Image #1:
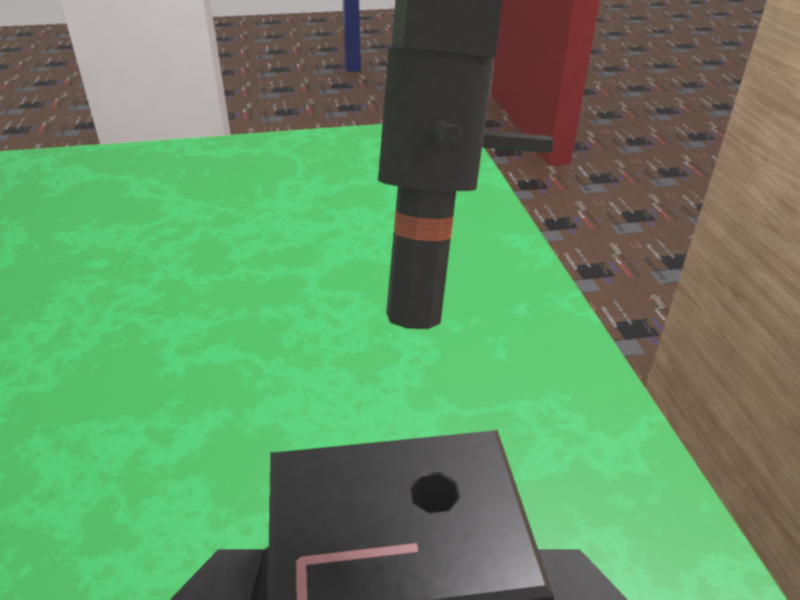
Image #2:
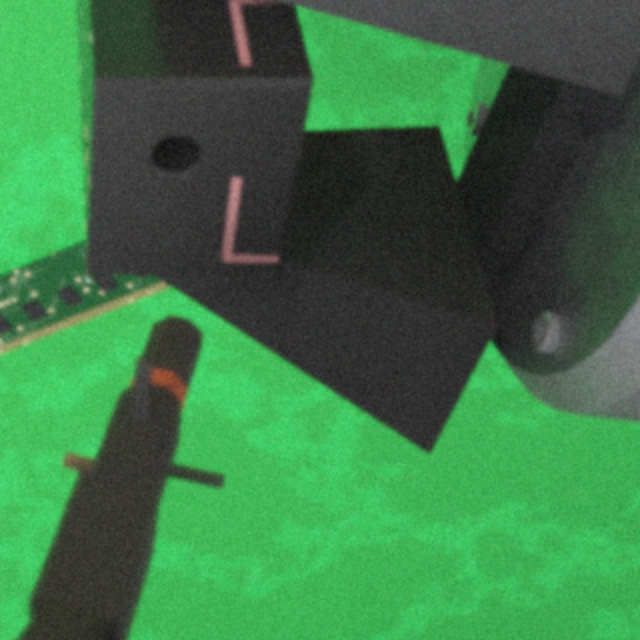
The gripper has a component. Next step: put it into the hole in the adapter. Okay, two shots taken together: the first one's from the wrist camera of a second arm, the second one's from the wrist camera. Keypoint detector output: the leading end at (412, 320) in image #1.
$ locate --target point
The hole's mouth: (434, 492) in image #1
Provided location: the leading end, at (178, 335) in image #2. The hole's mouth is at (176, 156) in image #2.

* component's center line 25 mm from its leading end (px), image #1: (441, 47)
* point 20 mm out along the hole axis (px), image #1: (441, 363)
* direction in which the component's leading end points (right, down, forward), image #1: [-0.09, 0.94, 0.32]
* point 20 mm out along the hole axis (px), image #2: (191, 283)
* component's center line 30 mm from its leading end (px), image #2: (101, 557)
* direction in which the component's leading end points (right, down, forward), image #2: [0.30, -0.54, 0.78]
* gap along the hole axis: 25 mm
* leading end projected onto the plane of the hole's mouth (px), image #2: (161, 175)
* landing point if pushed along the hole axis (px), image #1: (409, 484)

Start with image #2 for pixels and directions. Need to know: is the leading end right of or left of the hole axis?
left

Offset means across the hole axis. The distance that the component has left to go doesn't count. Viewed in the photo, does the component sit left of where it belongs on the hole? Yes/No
Yes

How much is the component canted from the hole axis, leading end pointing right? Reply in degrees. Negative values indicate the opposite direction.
15

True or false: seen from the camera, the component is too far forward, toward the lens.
False

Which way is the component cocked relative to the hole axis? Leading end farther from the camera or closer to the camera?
farther

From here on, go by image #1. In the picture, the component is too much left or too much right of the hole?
Too much left

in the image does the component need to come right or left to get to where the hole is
right
